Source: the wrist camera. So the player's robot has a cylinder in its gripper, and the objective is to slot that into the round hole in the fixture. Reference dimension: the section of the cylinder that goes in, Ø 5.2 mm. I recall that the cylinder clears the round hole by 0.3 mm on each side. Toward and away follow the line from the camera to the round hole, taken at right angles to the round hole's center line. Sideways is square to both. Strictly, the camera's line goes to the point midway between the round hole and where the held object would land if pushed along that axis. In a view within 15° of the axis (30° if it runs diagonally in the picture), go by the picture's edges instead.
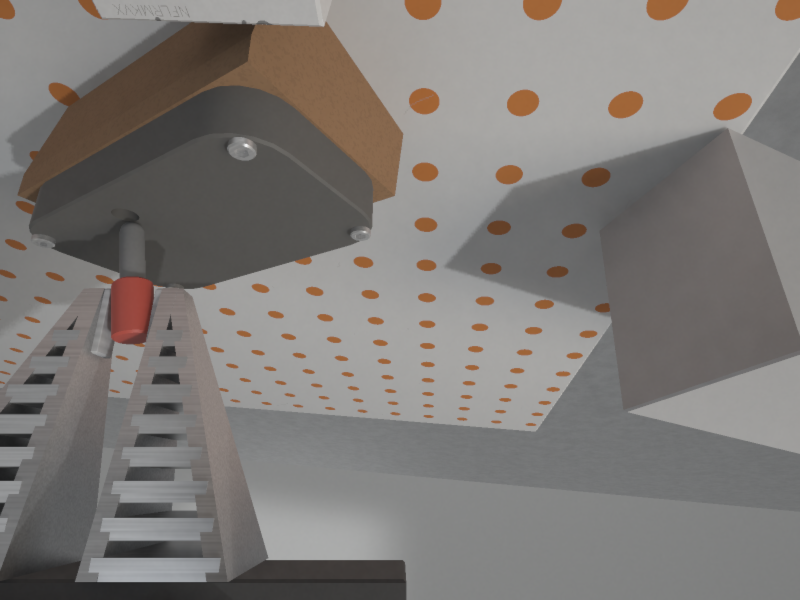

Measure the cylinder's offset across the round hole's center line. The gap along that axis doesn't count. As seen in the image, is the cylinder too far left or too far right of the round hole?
Too far right
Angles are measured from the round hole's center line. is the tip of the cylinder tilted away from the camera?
yes
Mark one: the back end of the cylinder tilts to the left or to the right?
right
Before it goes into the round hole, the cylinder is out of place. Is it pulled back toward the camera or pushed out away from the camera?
Pushed out
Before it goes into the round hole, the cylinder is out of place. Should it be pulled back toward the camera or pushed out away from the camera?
Pulled back
